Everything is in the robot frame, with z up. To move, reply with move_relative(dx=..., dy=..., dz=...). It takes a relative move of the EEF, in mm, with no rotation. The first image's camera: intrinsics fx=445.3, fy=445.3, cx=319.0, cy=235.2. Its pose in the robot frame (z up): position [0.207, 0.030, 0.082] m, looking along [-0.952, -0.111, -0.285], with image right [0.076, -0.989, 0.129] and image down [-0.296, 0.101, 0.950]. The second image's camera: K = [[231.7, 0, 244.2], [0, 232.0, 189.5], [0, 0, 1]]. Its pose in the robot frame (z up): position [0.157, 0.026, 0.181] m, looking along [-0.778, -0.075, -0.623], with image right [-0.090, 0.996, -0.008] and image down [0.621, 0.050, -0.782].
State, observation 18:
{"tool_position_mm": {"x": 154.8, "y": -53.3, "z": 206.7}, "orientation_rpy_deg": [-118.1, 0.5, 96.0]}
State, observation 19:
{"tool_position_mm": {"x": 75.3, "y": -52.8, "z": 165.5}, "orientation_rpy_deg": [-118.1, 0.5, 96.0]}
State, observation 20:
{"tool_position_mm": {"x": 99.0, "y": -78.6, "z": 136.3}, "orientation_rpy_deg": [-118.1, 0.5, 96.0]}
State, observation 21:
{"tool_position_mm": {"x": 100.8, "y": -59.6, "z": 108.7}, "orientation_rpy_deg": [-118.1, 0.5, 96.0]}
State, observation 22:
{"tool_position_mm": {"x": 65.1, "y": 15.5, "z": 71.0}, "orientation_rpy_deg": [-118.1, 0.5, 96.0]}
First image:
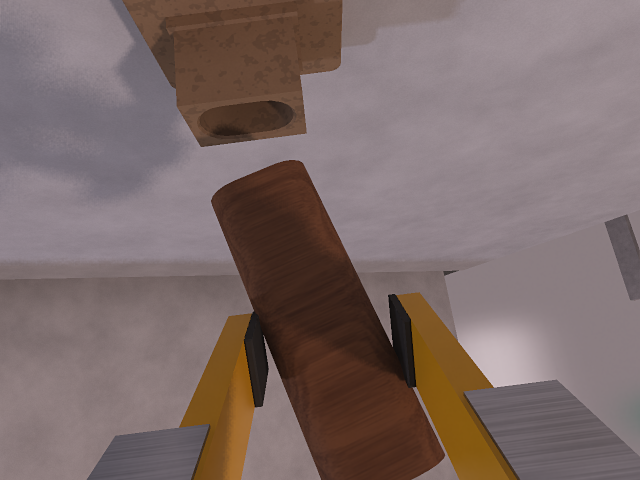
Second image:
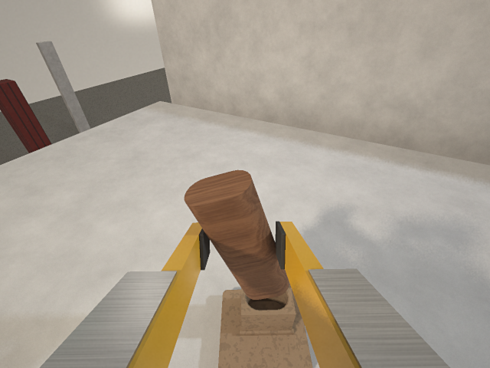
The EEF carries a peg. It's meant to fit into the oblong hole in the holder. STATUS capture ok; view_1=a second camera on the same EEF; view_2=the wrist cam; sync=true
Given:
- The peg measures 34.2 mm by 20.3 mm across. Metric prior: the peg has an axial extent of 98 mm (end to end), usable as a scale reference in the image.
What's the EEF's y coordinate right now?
15.5 mm

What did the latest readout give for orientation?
[-118.1, 0.5, 96.0]

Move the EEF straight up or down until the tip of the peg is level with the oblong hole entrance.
move_relative(dx=0.0, dy=0.0, dz=-29.0)
